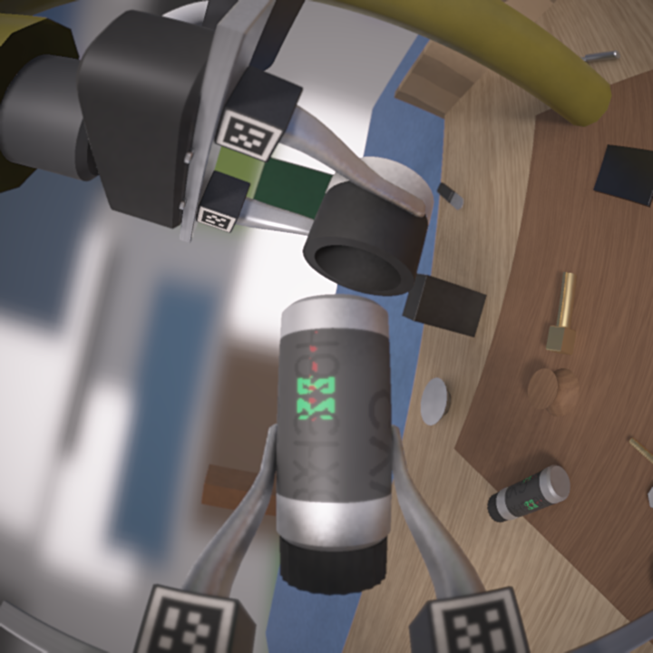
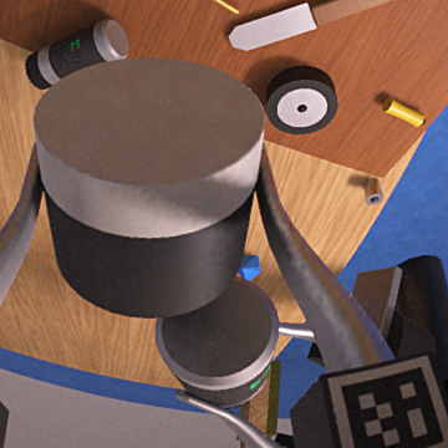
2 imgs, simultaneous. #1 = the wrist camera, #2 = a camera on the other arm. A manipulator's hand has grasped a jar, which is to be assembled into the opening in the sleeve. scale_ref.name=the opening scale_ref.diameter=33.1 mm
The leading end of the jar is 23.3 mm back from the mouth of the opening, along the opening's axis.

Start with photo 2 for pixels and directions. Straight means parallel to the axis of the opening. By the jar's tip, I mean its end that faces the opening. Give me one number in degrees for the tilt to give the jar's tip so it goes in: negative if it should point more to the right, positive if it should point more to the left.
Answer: -7°

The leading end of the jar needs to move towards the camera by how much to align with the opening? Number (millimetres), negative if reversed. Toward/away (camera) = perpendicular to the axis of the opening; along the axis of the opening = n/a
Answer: -8

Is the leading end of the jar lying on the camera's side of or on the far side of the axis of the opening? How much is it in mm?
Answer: Camera's side, 8 mm

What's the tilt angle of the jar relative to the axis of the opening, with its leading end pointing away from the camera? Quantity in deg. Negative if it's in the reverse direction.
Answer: -17
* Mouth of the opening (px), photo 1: (357, 269)
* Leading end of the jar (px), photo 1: (334, 310)
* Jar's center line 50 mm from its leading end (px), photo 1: (334, 486)
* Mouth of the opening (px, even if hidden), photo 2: (149, 241)
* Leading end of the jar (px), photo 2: (216, 326)
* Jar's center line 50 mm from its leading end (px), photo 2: (223, 362)
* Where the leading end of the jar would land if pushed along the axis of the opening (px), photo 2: (226, 271)
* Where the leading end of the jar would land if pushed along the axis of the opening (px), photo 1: (357, 244)
